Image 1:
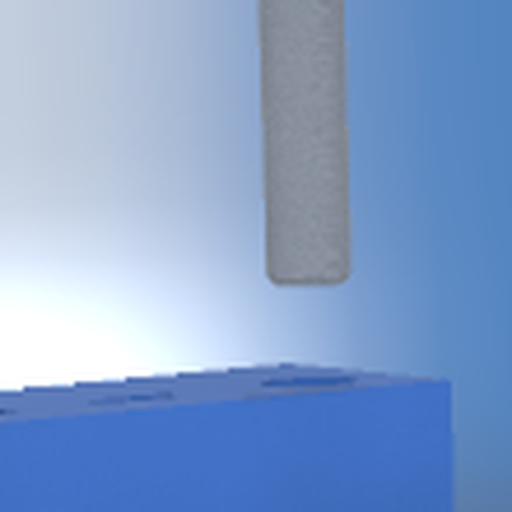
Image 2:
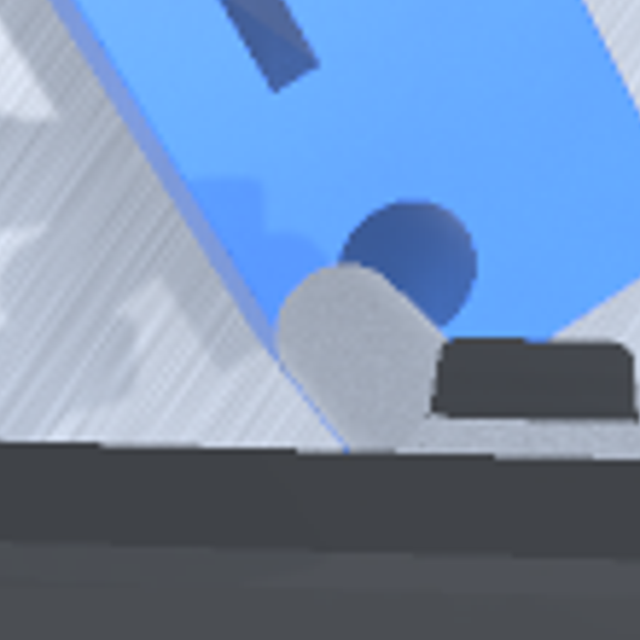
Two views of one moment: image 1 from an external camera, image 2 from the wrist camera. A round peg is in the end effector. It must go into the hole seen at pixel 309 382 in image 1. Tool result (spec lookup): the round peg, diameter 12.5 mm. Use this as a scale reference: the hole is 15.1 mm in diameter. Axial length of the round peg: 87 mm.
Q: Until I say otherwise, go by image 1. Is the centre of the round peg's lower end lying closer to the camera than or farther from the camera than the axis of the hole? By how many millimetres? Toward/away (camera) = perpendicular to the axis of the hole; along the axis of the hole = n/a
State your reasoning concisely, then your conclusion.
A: Image 1: tip at [309, 284], hole at [309, 382]
Image 2: tip at [336, 324], hole at [407, 271]
Let g be the gap along the axis, d the offset away from image 1's camera, and s the offset to the right in image 1
s ≈ 0.5 mm
In image 1 it looks 14.3 mm out along the axis: 1.0 g + 0.09 d = 14.3
In image 2 it looks 8.1 mm across the axis (down is positive): -0.65 d + 0.76 s = 8.1
Solving: g = 15.4 mm, d = -11.9 mm
=> 11.9 mm closer
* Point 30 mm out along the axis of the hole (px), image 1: [303, 182]
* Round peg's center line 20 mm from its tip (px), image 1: [305, 148]
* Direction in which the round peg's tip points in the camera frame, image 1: [0.04, 0.99, 0.13]
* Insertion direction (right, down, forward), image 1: [0.04, 0.99, 0.13]
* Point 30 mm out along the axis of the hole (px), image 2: [509, 364]
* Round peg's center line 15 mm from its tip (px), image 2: [383, 375]
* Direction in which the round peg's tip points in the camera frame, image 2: [-0.37, -0.22, 0.90]
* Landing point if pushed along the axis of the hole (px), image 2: [293, 277]
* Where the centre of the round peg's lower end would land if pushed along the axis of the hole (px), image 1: [312, 389]
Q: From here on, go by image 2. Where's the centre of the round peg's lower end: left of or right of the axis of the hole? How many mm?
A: 11.9 mm left
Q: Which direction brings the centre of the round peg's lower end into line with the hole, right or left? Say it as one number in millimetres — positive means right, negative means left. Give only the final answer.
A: +11.9
